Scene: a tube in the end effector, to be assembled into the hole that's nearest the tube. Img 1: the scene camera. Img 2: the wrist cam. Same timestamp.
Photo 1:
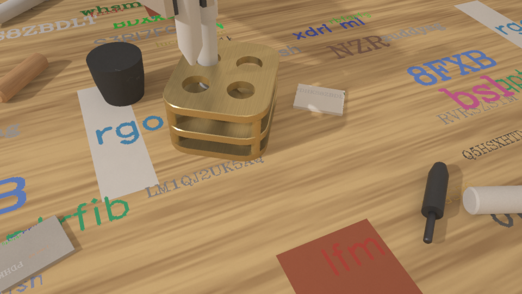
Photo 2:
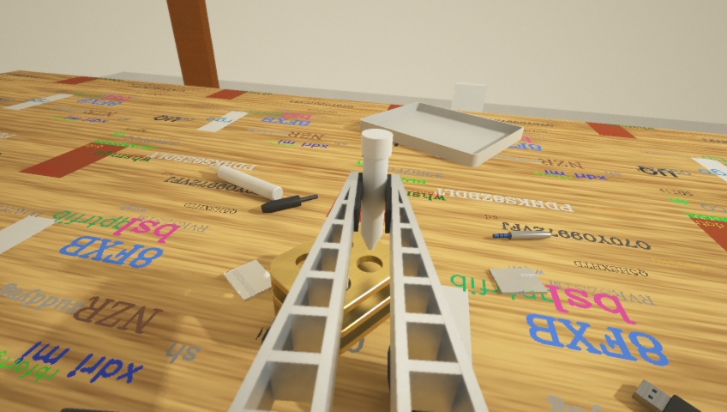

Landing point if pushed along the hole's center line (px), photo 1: (194, 82)
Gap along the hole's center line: 12 mm
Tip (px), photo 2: (370, 248)
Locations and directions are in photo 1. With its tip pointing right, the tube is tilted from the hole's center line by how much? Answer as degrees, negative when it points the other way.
0
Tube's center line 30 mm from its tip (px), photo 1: (186, 10)
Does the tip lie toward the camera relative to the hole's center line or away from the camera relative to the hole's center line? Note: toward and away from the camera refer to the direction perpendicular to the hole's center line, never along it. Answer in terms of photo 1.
Away
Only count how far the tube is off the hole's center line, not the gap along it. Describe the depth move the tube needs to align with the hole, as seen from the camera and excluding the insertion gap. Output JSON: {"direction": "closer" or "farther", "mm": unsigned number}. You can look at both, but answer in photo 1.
{"direction": "closer", "mm": 1}
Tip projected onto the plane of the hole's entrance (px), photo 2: (369, 265)
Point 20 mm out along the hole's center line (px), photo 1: (192, 52)
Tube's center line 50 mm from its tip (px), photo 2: (375, 166)
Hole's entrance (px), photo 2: (369, 263)
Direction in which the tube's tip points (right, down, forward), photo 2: [-0.04, 0.86, 0.50]
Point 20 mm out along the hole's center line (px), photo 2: (371, 235)
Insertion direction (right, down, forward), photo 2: [-0.04, 0.86, 0.51]
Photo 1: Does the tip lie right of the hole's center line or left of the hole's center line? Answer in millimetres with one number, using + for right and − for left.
-1
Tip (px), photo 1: (192, 63)
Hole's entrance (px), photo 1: (196, 84)
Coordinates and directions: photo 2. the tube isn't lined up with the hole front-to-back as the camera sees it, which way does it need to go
back, away from the camera
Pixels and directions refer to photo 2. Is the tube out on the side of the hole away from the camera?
No
